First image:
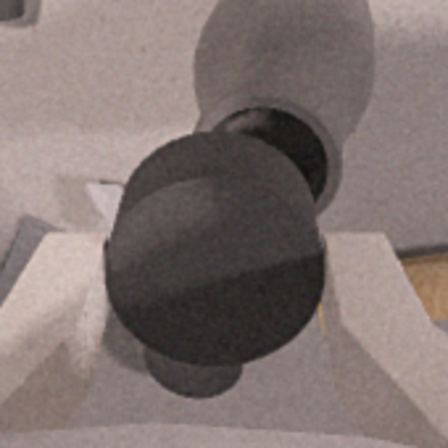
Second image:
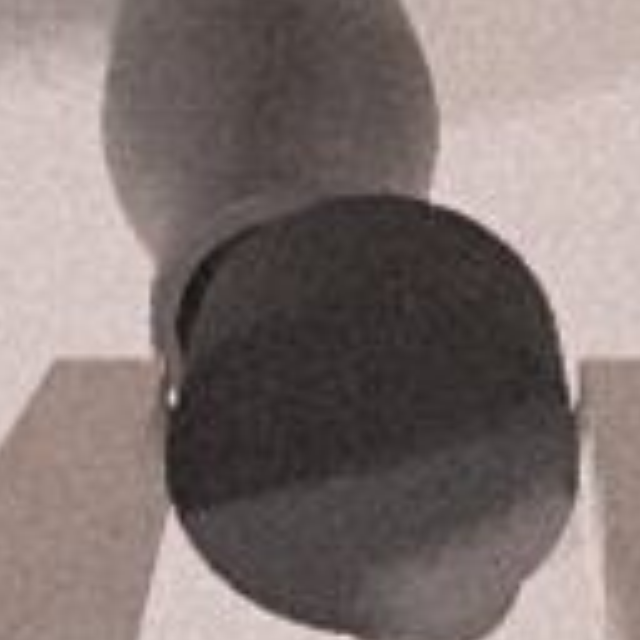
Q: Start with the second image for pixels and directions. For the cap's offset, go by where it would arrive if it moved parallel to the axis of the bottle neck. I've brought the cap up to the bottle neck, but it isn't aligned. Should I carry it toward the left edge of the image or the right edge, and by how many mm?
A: The left edge, 6 mm

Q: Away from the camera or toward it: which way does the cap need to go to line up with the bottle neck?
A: away

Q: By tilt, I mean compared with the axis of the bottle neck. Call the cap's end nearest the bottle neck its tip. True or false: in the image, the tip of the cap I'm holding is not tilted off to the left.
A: True

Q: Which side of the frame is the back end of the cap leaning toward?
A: Left
